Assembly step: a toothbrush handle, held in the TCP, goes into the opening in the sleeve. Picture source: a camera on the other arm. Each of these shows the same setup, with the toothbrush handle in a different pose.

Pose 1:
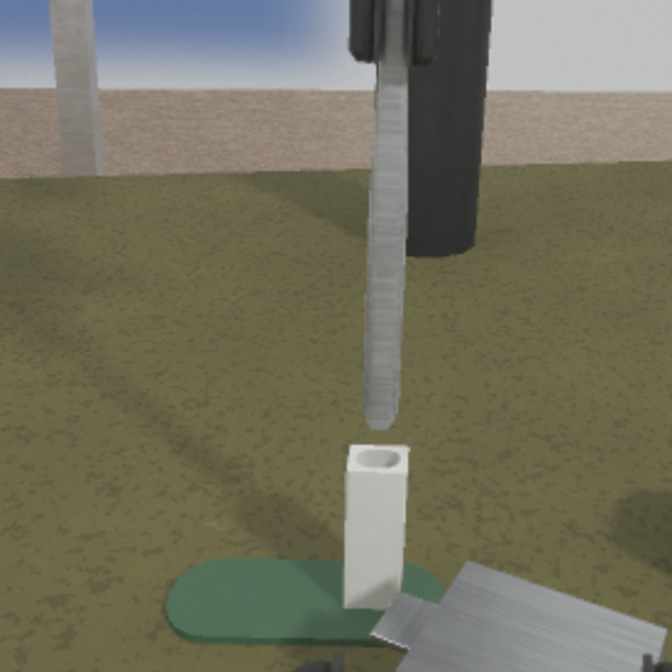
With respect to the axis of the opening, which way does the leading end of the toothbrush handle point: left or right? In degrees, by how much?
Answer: 0°

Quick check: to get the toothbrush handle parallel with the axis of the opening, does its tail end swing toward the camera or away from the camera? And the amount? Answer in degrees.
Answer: 0°

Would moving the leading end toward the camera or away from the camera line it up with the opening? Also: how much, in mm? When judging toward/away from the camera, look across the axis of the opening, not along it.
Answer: 0 mm
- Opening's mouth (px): [378, 458]
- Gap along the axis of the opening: 9 mm

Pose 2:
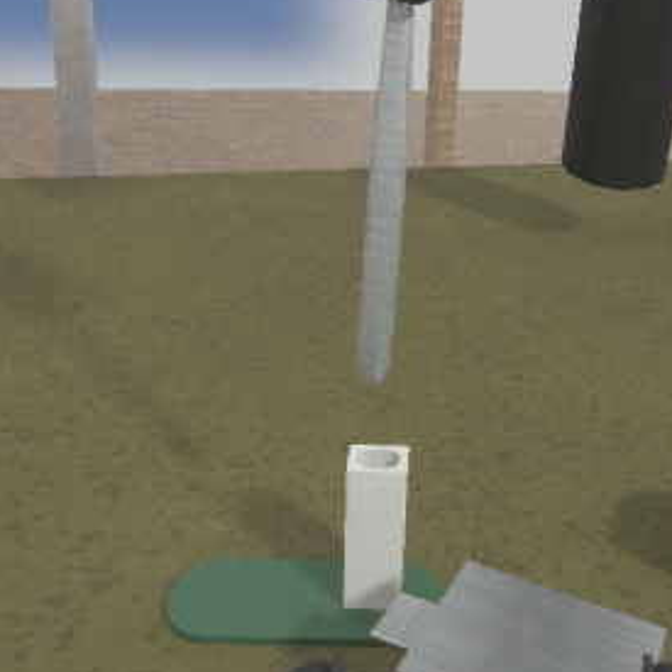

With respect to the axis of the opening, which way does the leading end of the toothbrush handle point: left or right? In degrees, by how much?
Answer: Left, 2°

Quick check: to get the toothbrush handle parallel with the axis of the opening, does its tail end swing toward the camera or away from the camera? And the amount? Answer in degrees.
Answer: Toward, 5°
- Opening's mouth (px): [378, 458]
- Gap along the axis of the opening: 20 mm

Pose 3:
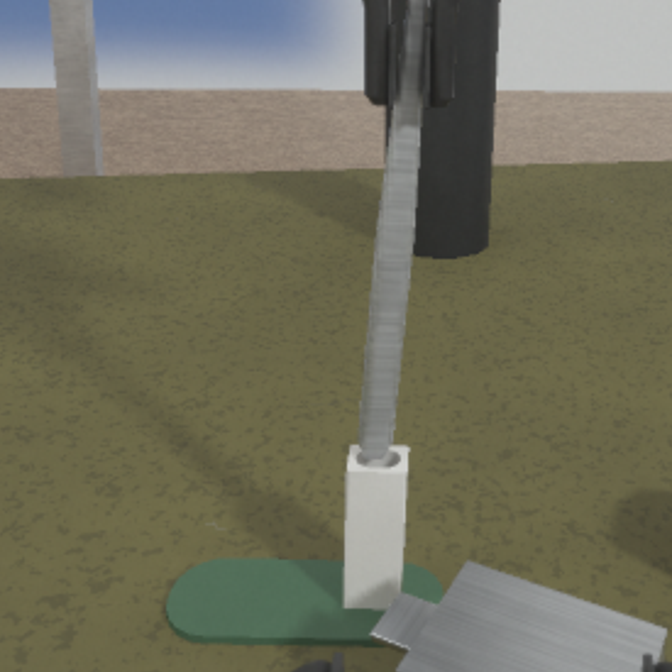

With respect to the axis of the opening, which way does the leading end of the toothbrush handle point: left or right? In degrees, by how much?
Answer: Left, 3°
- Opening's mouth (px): [378, 458]
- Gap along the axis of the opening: 1 mm

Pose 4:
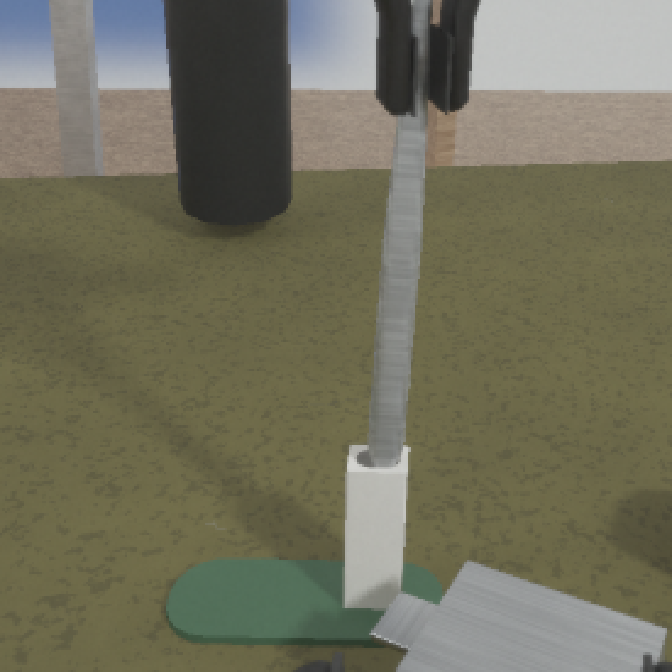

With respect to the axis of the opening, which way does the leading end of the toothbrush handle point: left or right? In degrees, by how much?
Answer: Left, 2°

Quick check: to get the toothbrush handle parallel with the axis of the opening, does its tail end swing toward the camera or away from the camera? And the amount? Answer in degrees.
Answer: 0°

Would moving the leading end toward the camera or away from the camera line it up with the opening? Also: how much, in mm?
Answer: Away, 2 mm
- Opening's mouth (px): [378, 458]
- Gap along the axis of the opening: 0 mm

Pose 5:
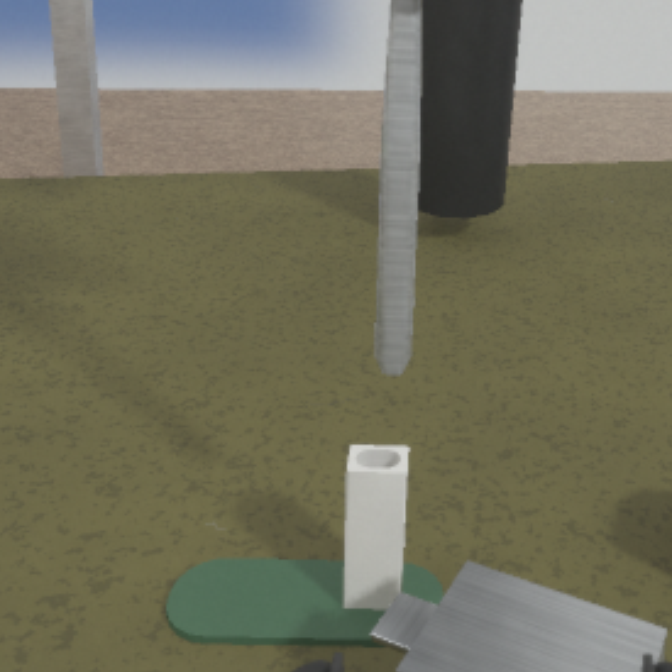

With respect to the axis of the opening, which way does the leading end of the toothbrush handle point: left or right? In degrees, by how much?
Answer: 0°

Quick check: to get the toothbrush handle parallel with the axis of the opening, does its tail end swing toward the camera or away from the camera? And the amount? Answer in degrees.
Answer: Toward, 1°

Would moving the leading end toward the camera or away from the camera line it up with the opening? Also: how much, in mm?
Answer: 0 mm
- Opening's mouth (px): [378, 458]
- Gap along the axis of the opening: 22 mm

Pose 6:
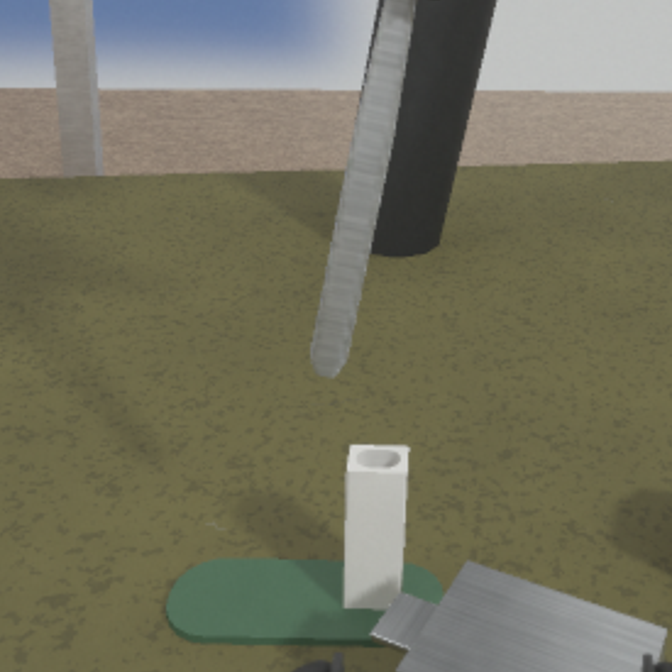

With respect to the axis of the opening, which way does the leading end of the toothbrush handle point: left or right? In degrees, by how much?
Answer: Left, 9°

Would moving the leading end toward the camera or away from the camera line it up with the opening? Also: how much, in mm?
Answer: Away, 3 mm
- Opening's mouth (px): [378, 458]
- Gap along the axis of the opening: 23 mm

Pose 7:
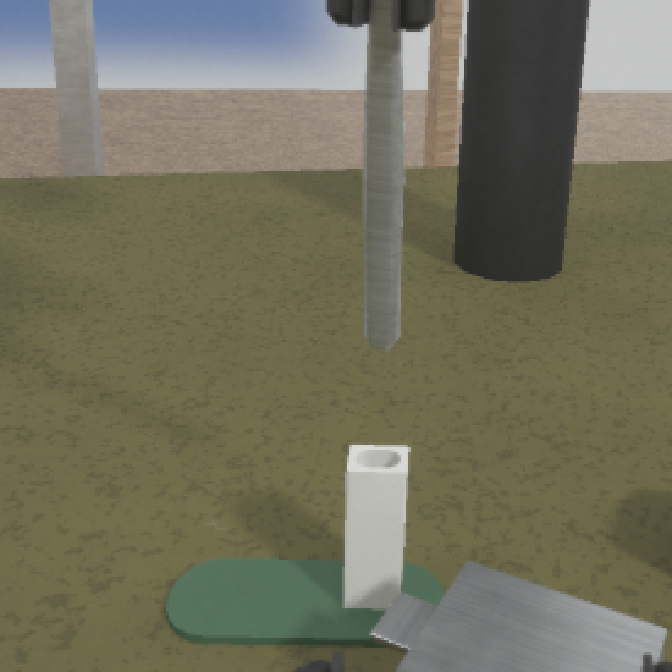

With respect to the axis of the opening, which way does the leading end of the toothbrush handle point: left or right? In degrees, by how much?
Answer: Right, 1°

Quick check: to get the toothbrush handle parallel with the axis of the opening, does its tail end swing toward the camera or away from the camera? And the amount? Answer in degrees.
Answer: Away, 22°

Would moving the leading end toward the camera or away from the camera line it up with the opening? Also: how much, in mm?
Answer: Toward, 8 mm
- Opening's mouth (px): [378, 458]
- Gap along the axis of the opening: 25 mm

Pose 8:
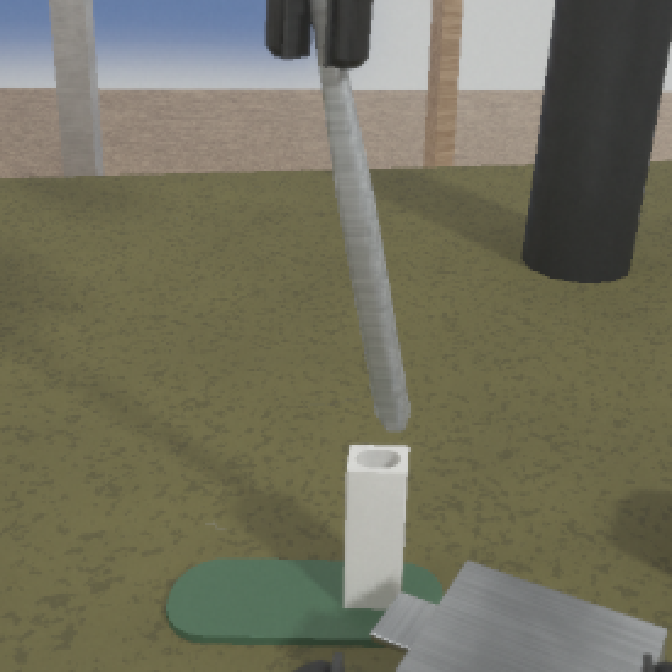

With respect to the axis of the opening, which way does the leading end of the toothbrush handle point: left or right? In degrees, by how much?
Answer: Right, 11°

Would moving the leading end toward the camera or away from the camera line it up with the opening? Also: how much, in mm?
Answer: Away, 2 mm
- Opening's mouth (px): [378, 458]
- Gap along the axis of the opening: 10 mm
